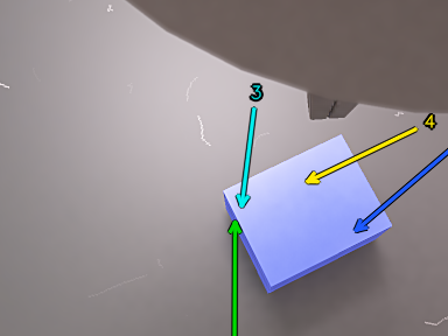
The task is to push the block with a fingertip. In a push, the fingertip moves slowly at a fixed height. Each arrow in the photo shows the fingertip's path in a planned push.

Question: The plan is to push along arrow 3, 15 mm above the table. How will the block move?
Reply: It slides, and turns counterclockwise by about 20° (seen from above).
